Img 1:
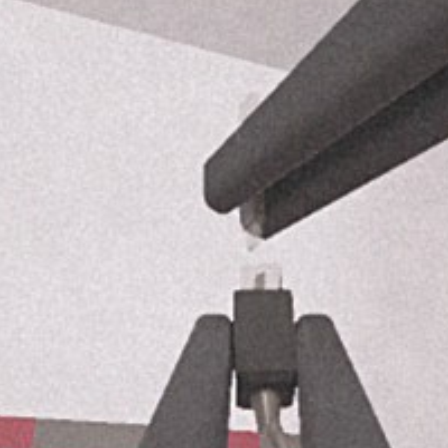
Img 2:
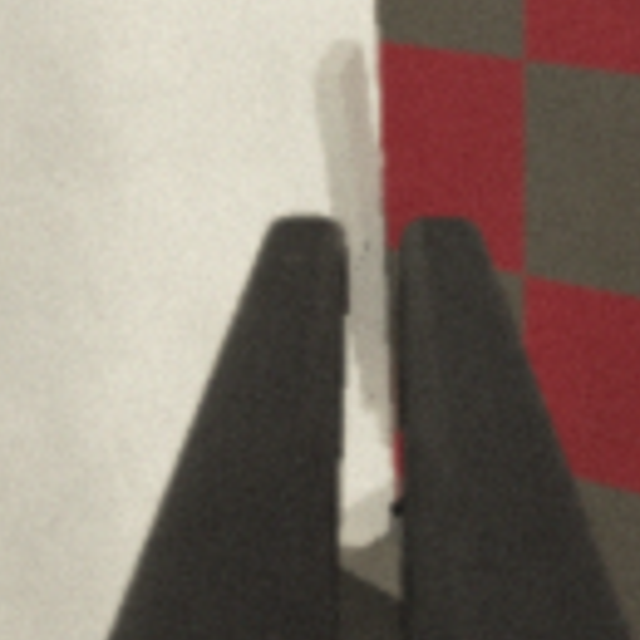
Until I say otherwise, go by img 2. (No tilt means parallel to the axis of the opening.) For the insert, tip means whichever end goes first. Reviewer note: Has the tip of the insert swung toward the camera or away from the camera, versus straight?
The tip has swung 7° away from the camera.
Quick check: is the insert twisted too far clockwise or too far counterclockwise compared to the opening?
counterclockwise
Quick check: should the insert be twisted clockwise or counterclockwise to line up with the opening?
clockwise
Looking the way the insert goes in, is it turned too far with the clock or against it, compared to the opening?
Against it
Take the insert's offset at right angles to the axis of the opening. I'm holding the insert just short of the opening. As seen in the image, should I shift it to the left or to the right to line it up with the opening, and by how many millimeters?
To the right, 1 mm
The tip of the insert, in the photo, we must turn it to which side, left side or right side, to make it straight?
left
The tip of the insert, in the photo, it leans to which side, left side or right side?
right
